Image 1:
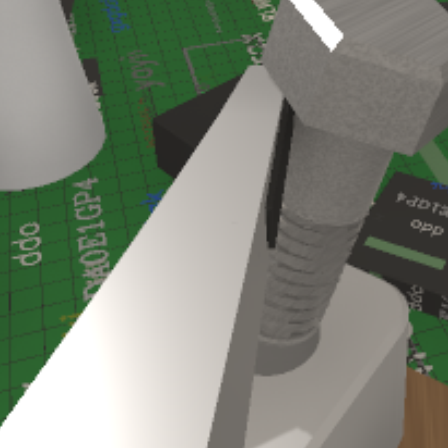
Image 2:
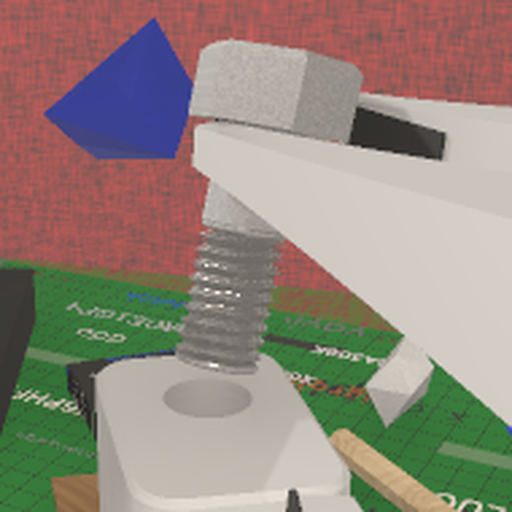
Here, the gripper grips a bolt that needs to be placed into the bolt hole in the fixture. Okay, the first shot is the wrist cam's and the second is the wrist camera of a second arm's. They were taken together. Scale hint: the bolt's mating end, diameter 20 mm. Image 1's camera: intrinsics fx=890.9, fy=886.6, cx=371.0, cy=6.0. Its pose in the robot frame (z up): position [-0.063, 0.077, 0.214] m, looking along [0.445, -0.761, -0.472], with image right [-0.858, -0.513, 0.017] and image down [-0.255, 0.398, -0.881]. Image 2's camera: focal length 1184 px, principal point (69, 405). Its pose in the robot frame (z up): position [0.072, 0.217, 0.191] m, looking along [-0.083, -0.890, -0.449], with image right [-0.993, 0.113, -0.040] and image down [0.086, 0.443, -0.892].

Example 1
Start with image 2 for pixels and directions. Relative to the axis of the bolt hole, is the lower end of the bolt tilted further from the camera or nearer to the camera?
nearer

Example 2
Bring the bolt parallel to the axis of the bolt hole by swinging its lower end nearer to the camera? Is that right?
no

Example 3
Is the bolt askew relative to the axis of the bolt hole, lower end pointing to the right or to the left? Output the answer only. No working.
left

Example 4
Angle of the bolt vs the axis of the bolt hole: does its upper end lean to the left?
no

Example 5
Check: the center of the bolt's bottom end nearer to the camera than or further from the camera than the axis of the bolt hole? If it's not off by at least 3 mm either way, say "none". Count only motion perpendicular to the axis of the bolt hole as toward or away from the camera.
none

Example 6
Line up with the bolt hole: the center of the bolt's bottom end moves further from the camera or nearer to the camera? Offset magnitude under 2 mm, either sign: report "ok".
ok
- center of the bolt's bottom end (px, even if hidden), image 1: (272, 309)
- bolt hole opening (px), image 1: (270, 334)
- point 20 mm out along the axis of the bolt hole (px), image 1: (266, 261)
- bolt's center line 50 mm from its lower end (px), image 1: (354, 104)
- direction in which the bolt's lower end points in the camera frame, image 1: [-0.33, 0.86, 0.40]
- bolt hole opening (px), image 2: (207, 397)
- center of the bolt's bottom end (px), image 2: (215, 364)
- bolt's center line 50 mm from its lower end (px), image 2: (263, 142)
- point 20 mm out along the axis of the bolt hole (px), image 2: (208, 317)
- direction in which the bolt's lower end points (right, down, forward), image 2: [-0.18, 0.96, 0.22]
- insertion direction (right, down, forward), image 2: [0.04, 0.89, 0.45]
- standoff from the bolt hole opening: 8.8 mm
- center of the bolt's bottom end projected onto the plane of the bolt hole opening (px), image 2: (215, 398)
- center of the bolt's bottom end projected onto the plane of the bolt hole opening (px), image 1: (273, 340)

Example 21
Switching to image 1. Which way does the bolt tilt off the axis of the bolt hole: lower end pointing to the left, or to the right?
left
